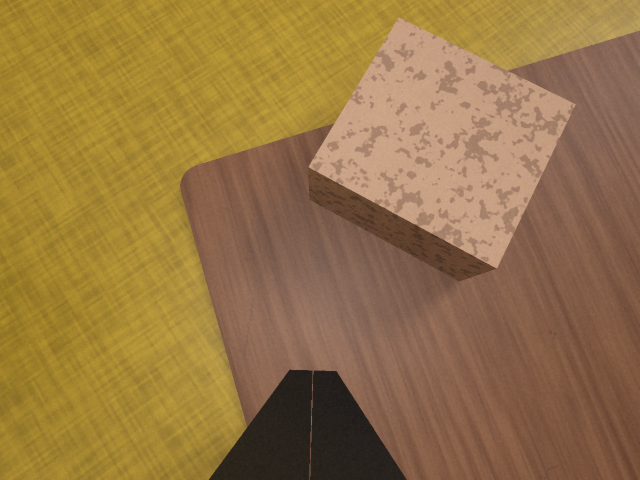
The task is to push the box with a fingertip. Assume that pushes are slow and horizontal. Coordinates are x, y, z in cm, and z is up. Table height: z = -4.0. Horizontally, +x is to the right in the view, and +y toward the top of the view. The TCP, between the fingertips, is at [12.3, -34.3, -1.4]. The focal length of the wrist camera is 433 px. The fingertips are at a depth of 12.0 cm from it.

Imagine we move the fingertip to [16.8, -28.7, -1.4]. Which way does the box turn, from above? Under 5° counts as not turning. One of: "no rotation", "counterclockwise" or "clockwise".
counterclockwise
